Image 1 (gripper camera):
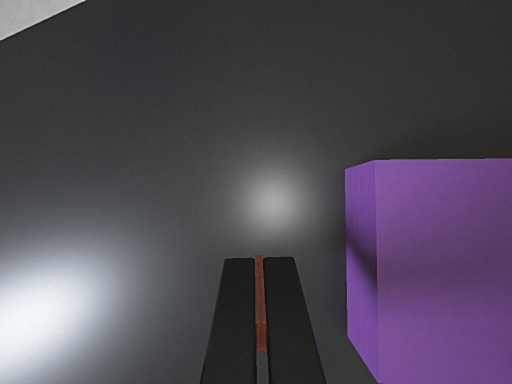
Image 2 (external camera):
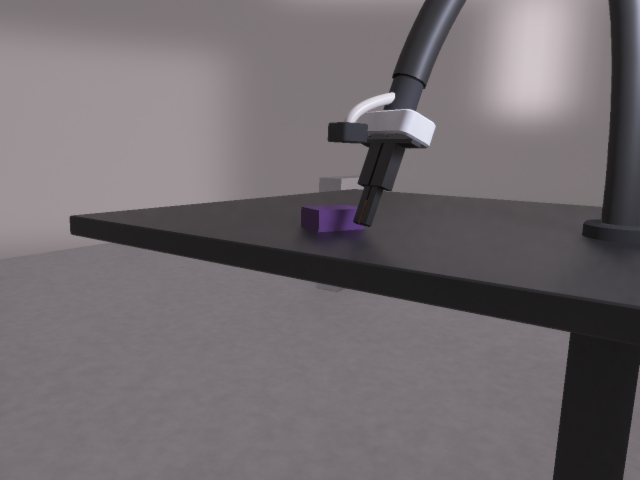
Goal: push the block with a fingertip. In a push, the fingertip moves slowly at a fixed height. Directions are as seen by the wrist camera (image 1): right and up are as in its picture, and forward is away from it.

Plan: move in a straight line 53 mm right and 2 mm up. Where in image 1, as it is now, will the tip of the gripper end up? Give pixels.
(389, 260)

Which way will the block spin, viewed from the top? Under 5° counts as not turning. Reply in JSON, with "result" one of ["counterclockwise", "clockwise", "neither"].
{"result": "neither"}

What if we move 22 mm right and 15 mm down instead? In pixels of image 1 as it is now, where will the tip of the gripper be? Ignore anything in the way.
(313, 301)

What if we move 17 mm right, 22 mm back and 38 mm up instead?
(313, 167)

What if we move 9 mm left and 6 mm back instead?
(235, 270)

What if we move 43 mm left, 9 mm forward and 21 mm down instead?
(161, 307)
